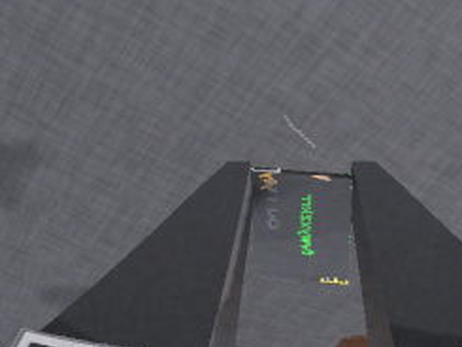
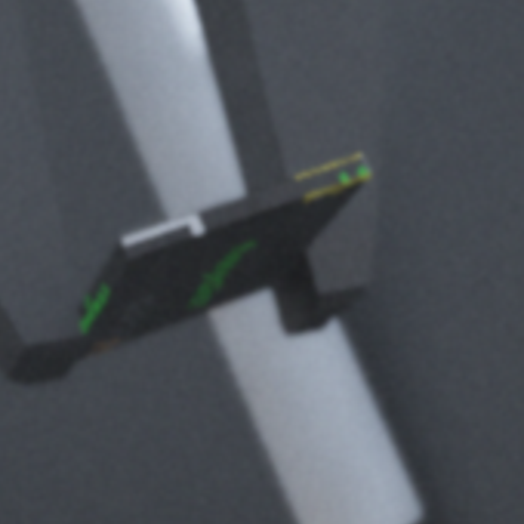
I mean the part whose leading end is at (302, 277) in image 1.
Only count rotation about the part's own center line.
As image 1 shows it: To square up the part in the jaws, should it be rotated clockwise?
no

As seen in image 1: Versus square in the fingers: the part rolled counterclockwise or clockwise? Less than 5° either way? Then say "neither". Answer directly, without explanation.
clockwise

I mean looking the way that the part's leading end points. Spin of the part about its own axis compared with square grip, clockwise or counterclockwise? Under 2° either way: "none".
clockwise

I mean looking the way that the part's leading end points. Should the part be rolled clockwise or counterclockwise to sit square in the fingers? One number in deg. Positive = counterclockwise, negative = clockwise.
10.0
